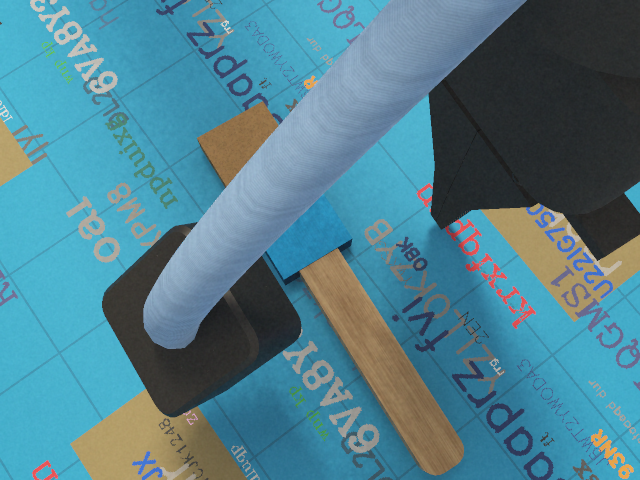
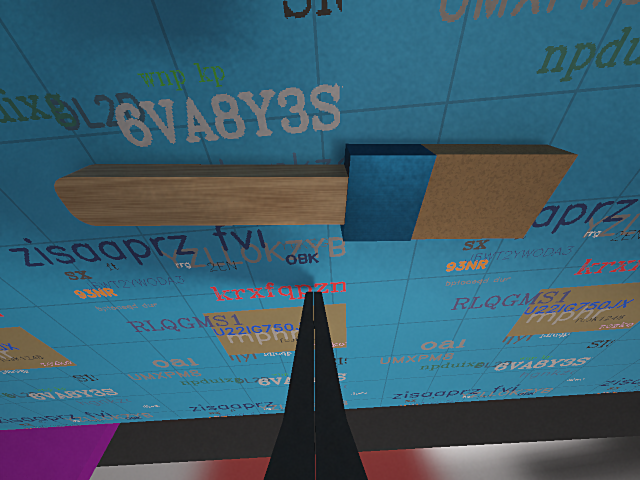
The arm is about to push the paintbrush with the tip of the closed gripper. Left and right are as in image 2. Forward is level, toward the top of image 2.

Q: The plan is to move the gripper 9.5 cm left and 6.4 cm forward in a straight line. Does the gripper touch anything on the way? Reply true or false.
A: true
